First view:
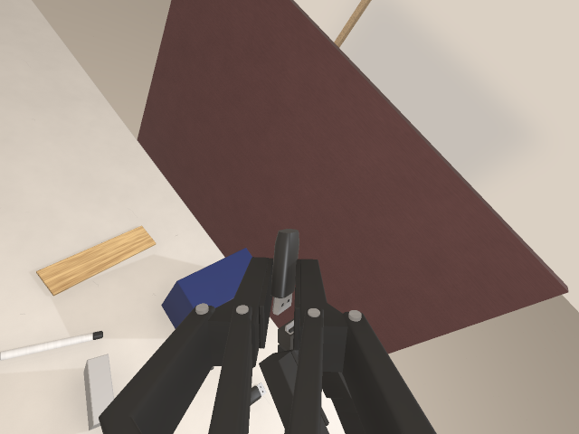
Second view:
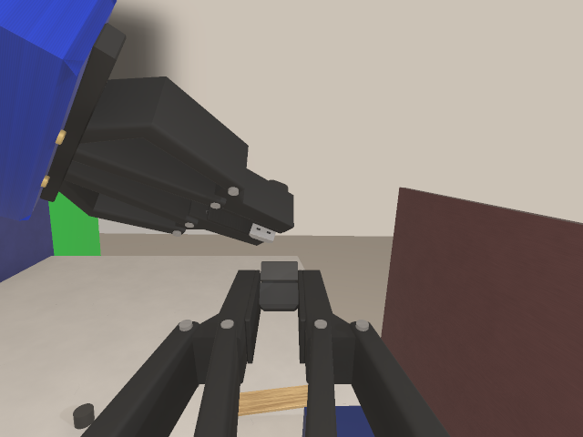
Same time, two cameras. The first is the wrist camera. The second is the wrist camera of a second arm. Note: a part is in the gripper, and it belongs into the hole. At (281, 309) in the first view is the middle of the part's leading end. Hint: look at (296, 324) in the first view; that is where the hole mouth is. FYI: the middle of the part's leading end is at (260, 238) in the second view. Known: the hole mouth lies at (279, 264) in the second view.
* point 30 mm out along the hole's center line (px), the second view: (280, 216)
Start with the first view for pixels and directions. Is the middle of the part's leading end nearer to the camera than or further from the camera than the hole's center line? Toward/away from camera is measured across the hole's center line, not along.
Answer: nearer
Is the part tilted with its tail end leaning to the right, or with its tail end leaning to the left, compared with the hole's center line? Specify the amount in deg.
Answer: 4.1 deg right
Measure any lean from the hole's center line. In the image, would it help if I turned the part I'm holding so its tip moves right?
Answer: Yes
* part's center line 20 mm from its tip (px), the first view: (284, 272)
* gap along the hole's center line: 15.6 mm
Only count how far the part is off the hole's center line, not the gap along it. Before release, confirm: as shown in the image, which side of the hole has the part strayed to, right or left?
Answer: Left
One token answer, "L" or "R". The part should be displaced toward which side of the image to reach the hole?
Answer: R
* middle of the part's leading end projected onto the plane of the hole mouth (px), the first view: (280, 333)
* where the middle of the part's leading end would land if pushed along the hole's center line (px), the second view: (259, 265)
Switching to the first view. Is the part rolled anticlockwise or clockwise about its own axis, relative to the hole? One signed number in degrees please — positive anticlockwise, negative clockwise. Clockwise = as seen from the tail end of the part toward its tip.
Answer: +16.2
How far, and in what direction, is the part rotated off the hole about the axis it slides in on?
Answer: 16.2 degrees counterclockwise
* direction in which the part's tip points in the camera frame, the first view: [-0.10, 0.99, 0.13]
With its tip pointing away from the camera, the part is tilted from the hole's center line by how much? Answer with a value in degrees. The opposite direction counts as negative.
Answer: -13.2
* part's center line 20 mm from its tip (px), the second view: (269, 211)
